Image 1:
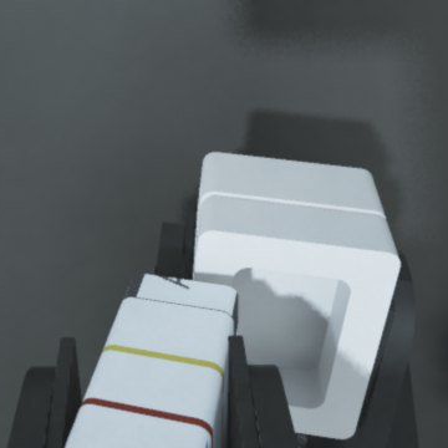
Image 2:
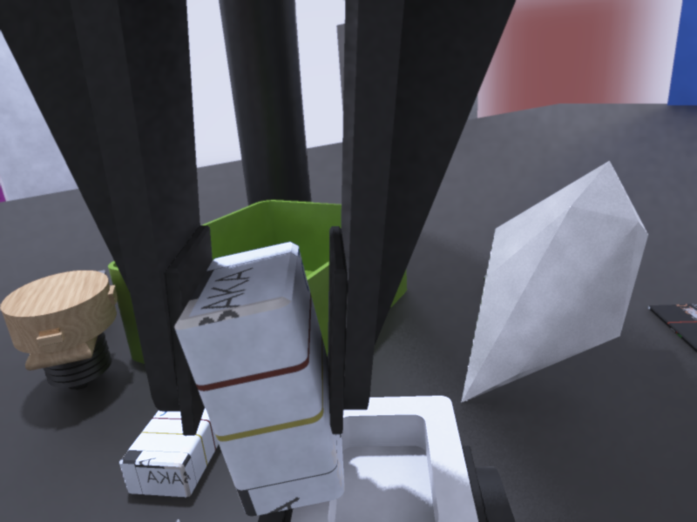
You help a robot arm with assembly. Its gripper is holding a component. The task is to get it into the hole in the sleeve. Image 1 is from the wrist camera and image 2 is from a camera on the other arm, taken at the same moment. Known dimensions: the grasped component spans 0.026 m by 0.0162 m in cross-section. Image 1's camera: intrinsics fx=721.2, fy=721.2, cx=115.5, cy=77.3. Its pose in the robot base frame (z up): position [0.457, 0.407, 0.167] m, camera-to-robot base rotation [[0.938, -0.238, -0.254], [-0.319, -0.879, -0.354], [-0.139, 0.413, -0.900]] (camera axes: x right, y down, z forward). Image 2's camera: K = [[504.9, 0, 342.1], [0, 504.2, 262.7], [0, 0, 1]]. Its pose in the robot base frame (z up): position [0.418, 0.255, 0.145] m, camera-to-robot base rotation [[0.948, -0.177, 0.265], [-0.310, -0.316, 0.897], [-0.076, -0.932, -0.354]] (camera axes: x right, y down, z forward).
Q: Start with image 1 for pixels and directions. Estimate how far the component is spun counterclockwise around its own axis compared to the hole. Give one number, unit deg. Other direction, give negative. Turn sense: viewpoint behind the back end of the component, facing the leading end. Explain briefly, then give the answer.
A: Across its leading end, its midline runs from [141, 334] to [232, 350]
Matched to the hole, that would run from [141, 331] to [231, 353]
So it's rolled about 6° counterclockwise
Final answer: 6
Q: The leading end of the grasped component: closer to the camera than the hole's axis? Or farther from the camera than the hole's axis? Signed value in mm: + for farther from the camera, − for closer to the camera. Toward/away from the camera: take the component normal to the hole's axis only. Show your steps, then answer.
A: Image 1: leading end at [185, 342], hole at [280, 341]
Image 2: leading end at [298, 453], hole at [382, 464]
Let g be the gap along the axis, d the offset away from image 1's camera, and s the offset to the right in image 1
s ≈ -14.7 mm
In image 1 it looks 0.0 mm out along the axis: 0.7 g + 0.71 d + 0.06 s = 0.0
In image 2 it looks 2.3 mm out along the axis: 0.73 g - 0.68 d + 0.06 s = 2.3
Solving: g = 2.9 mm, d = -1.6 mm
Final answer: -1.6
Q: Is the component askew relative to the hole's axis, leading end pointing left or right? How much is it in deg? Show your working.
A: Leading end at [185, 342]
10 mm back along its center line: [172, 392]
If it were straight, that would be at [182, 394]
The difference has a component of 9.6 px left
At about 6.96 px/mm, that's 9.6 / 6.96 = 1.4 mm
Its back end leans asin(1.4 / 10) = 8° that way, so its leading end points right
Final answer: Right, 8°
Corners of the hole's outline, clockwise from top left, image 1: [234, 265], [353, 281], [322, 410], [215, 394]
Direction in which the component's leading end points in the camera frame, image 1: [0.28, -0.40, 0.87]
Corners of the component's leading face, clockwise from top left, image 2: [266, 418], [335, 404], [340, 498], [251, 516]
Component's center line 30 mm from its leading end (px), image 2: [252, 305]
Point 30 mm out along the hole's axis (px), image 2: [372, 314]
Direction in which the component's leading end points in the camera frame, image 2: [0.21, 0.91, 0.35]
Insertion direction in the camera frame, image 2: [0.08, 0.93, 0.36]
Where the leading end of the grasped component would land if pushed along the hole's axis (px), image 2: [300, 466]
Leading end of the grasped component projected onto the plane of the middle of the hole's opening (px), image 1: [186, 328]
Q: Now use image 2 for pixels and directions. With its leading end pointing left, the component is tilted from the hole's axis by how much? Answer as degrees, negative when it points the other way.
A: -8
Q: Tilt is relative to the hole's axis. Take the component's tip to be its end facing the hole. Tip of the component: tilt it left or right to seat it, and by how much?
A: Left by 8°
